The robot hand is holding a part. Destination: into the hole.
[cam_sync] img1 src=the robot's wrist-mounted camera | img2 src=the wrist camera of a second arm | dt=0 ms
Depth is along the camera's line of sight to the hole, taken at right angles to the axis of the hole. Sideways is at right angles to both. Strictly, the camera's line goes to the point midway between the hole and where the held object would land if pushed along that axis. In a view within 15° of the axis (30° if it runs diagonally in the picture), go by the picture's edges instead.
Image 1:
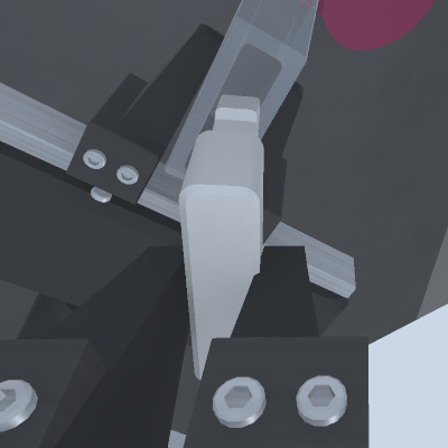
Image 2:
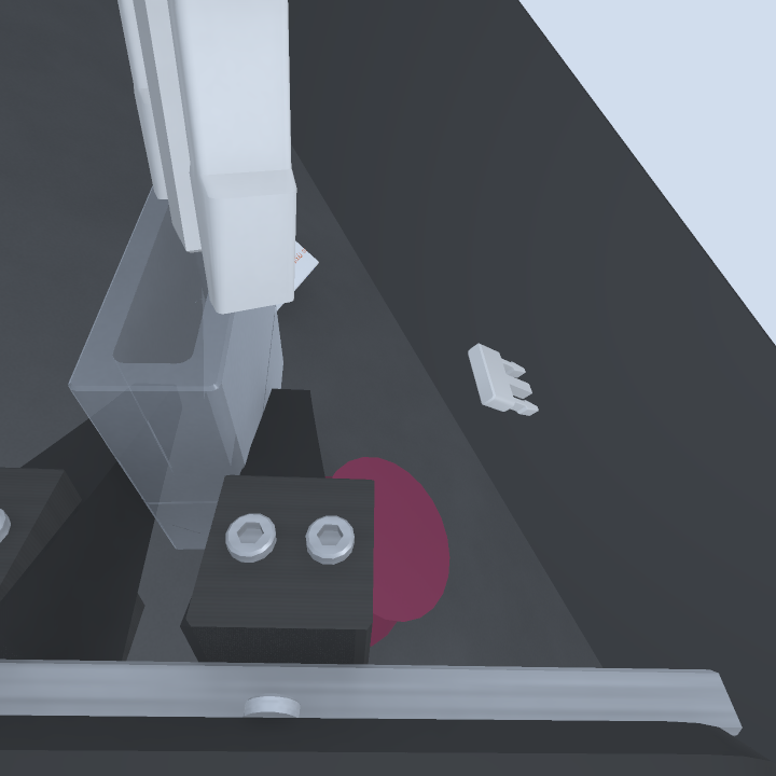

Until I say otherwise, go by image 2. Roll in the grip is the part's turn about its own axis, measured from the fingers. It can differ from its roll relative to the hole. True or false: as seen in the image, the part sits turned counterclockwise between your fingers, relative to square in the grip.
False
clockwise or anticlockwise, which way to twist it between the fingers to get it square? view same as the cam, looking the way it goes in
anticlockwise
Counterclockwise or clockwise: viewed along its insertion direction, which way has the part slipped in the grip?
It has slipped clockwise in the grip.
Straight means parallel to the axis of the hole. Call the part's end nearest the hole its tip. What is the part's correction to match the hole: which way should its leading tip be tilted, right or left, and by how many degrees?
Right, 5 degrees
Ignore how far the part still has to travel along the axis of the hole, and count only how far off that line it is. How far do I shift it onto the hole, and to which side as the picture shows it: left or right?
4.2 mm to the left
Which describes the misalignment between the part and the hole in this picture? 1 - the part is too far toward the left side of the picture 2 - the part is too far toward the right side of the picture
2
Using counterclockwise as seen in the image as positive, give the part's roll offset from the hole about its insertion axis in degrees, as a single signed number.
25
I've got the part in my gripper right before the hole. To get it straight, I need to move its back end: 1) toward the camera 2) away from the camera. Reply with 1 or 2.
1
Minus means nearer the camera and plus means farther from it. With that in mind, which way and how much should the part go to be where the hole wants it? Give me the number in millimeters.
+6.7 mm
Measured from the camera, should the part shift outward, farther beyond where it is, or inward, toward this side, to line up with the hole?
Outward
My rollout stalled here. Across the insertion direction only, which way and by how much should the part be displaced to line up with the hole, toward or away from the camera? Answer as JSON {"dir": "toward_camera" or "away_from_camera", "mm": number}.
{"dir": "away_from_camera", "mm": 6.7}
